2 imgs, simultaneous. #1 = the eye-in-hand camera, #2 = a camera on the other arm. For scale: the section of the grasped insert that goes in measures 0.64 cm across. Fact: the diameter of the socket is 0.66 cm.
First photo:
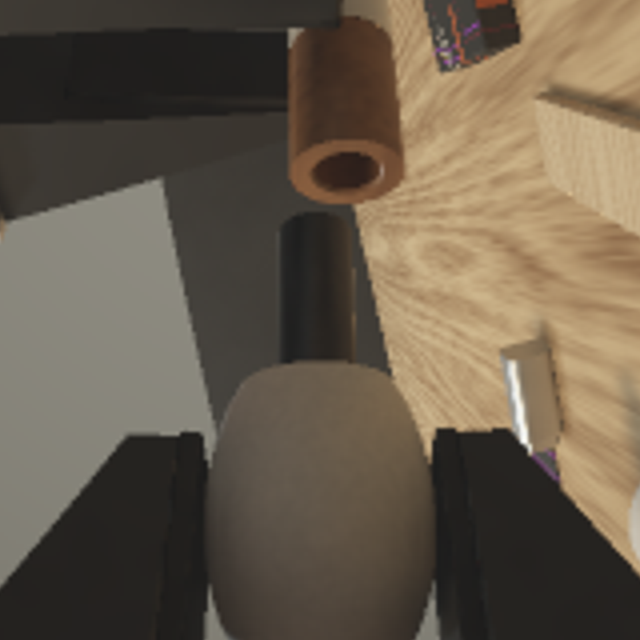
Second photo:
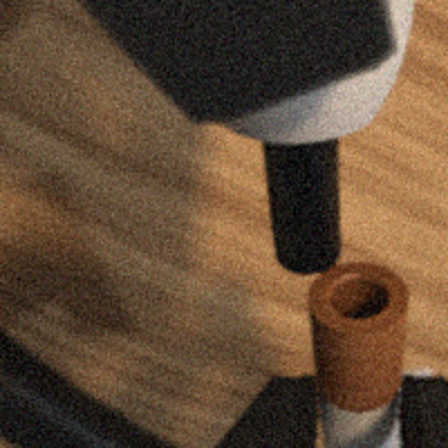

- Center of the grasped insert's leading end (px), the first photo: x=315, y=229
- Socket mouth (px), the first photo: x=347, y=173
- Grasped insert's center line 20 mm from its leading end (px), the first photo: x=318, y=446
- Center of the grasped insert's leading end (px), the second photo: x=308, y=253
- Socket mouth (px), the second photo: x=358, y=295
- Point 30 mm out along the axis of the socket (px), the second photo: x=358, y=29
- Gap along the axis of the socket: 9.4 mm
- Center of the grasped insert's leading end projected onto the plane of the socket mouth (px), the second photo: x=313, y=319
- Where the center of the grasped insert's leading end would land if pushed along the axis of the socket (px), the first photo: x=313, y=144

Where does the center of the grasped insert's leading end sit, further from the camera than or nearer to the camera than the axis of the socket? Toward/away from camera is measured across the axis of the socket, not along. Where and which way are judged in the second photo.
Nearer
